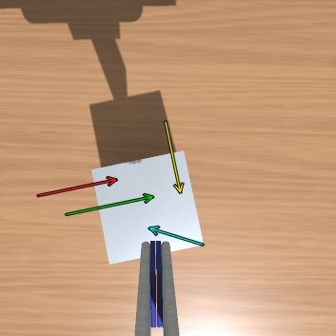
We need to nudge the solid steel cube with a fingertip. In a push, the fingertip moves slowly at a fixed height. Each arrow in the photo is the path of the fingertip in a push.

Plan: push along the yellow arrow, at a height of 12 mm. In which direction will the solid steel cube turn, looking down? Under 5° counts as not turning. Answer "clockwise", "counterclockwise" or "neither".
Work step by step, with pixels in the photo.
The push goes from (165, 121) to (180, 192).
In the photo, it goes mostly down.
The center of mass is at (148, 201).
The push's line passes right of the center of mass.
Pushing down, right of the center of mass, turns it clockwise.
Answer: clockwise
